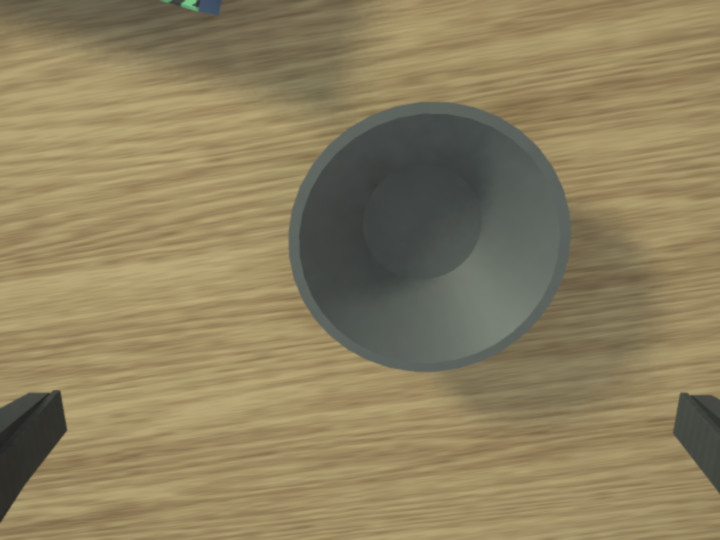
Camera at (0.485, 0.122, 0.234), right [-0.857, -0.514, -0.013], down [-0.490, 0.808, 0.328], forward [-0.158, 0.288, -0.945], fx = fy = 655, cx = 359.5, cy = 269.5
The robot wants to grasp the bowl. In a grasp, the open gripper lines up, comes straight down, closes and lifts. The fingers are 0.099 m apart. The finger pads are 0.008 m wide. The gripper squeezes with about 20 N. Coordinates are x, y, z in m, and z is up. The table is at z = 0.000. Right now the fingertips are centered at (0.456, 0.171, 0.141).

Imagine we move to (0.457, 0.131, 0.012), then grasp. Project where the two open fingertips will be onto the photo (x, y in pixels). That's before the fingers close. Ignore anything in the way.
(279, 112) and (579, 111)

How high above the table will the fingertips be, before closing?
0.012 m

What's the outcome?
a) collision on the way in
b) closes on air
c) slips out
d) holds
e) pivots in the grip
c

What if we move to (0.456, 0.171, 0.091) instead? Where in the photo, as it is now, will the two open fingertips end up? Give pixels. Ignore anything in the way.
(157, 297) and (580, 298)

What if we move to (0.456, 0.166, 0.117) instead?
(126, 329) and (636, 330)

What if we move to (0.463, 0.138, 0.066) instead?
(218, 146) and (607, 145)

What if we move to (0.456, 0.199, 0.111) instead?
(75, 434) and (527, 436)
